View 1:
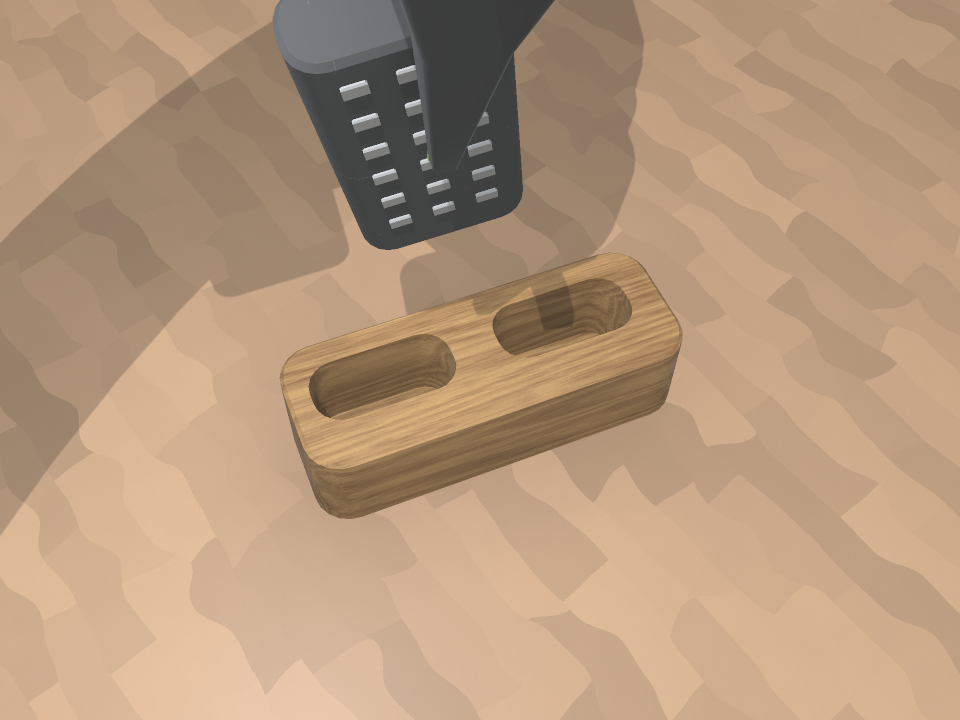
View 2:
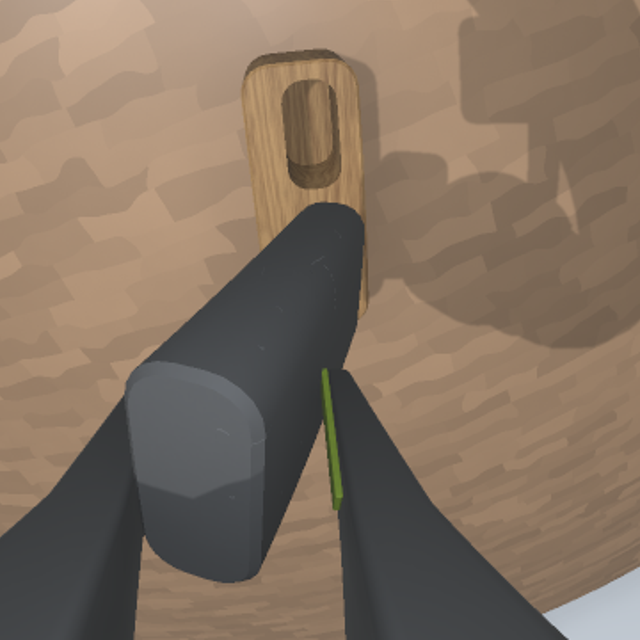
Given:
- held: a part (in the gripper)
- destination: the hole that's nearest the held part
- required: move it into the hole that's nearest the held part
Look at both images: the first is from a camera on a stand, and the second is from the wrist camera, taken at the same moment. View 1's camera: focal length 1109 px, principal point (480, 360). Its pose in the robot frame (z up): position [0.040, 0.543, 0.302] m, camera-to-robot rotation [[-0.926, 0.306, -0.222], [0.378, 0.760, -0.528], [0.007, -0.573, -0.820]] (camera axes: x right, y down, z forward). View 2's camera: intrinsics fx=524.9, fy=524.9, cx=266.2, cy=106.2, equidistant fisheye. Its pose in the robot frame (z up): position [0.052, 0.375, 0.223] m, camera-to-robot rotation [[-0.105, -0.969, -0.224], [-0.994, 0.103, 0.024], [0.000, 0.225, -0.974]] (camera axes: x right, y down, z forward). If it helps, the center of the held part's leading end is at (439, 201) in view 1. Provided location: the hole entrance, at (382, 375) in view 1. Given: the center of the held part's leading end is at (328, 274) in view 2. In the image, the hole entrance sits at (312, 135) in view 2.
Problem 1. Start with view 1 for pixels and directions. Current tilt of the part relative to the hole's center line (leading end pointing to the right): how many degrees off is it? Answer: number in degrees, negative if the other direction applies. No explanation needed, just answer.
6
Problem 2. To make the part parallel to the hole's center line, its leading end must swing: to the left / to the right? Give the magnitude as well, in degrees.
6 degrees left
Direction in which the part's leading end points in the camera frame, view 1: [0.06, 0.26, 0.96]
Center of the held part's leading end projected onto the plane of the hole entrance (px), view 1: (444, 363)
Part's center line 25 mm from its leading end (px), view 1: (428, 156)
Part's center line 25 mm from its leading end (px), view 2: (306, 313)
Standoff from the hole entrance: 6.96 cm
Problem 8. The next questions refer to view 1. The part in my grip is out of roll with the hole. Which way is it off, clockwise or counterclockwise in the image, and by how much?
Clockwise, by 6°.
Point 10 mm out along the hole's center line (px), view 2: (314, 143)
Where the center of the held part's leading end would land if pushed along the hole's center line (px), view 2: (308, 181)
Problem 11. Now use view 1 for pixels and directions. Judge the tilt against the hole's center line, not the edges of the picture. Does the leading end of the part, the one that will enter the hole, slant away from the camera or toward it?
away
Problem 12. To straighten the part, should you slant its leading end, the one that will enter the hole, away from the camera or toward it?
toward
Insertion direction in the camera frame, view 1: [-0.01, 0.57, 0.82]
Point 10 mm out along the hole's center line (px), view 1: (380, 356)
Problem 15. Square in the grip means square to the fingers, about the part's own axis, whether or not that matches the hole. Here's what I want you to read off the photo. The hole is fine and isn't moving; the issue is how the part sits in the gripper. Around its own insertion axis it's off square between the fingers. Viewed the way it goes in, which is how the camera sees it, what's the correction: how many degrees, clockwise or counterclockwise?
2 degrees counterclockwise
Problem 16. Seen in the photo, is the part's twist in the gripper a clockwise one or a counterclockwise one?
It's a clockwise twist.
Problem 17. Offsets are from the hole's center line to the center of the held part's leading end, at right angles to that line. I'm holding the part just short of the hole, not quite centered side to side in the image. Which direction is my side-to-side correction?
Leftward.
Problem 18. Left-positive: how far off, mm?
-18.5 mm
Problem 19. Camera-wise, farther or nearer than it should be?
Farther
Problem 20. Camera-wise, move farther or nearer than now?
Nearer
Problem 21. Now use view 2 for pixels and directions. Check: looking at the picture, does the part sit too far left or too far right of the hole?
Too far left
